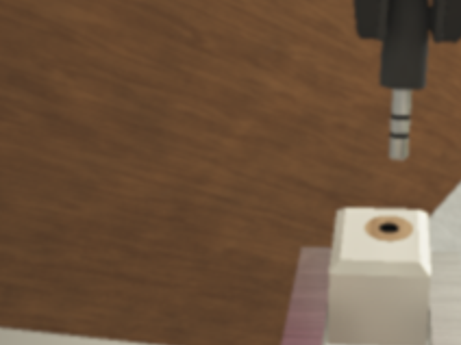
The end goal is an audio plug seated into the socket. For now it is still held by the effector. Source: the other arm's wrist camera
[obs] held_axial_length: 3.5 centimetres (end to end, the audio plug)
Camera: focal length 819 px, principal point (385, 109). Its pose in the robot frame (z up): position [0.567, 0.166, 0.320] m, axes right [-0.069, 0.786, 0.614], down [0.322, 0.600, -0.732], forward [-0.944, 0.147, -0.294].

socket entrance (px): (389, 228)
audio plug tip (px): (397, 157)
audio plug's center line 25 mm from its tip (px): (406, 25)
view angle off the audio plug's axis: 72.6°
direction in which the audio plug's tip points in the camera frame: [-0.06, 0.97, 0.24]
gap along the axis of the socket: 18.1 mm
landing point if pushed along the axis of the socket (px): (394, 240)
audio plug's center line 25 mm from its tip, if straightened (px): (403, 30)
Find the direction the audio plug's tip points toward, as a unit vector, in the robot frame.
[0.09, 0.57, -0.82]
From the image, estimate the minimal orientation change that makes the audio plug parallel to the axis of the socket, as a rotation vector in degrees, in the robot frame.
[1, 8, 5]
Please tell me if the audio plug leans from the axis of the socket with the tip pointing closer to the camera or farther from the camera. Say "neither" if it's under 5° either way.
closer
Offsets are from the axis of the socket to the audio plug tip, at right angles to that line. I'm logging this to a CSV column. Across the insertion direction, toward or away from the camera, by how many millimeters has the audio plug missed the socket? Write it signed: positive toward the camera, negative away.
4.3
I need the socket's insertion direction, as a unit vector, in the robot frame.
[-0.08, 0.58, -0.81]
